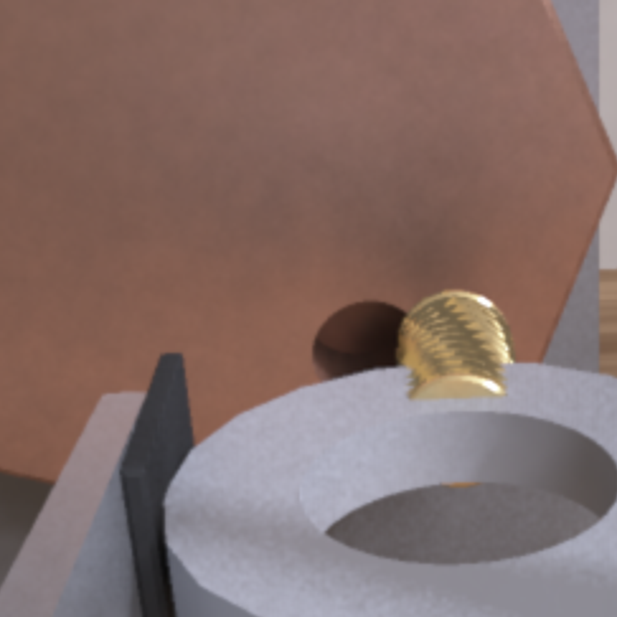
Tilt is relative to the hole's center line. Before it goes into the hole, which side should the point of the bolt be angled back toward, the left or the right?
It should be angled back toward the left.
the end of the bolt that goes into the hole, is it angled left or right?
right
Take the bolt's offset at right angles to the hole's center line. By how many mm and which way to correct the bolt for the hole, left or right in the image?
7.5 mm left
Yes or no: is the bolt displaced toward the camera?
Yes
